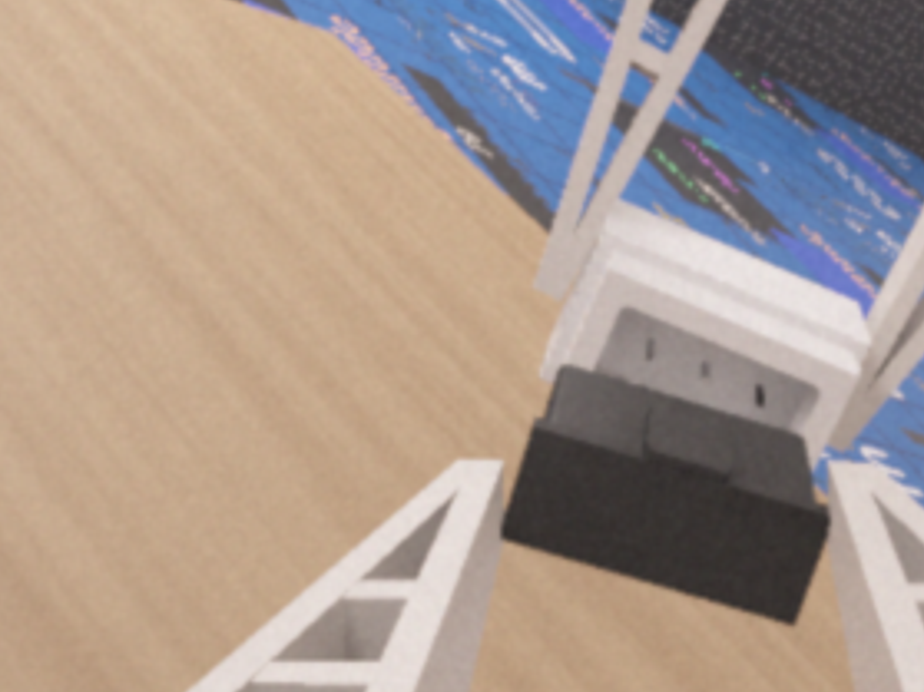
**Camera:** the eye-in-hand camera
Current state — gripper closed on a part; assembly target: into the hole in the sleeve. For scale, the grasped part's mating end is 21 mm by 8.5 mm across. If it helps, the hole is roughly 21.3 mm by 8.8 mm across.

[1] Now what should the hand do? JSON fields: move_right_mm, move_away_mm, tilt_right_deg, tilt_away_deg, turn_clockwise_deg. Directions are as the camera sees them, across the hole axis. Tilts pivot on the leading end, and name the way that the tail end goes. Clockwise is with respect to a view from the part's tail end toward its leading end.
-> {"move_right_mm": 3.1, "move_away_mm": 3.7, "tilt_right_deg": 0, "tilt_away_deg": 0, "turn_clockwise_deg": 6}
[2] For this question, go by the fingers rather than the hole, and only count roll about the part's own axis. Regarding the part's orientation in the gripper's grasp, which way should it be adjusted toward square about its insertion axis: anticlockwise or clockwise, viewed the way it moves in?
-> Anticlockwise
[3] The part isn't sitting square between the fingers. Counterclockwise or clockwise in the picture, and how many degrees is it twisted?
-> Clockwise, 17°
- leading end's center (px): [669, 445]
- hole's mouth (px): [705, 385]
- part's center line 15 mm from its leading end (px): [666, 517]
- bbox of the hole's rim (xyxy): [586, 303, 823, 466]
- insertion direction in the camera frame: [0.00, -0.25, 0.97]
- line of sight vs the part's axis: 20°
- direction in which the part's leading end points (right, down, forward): [0.00, -0.25, 0.97]
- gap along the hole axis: 26.7 mm
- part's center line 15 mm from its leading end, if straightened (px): [666, 517]
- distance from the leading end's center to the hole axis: 4.9 mm
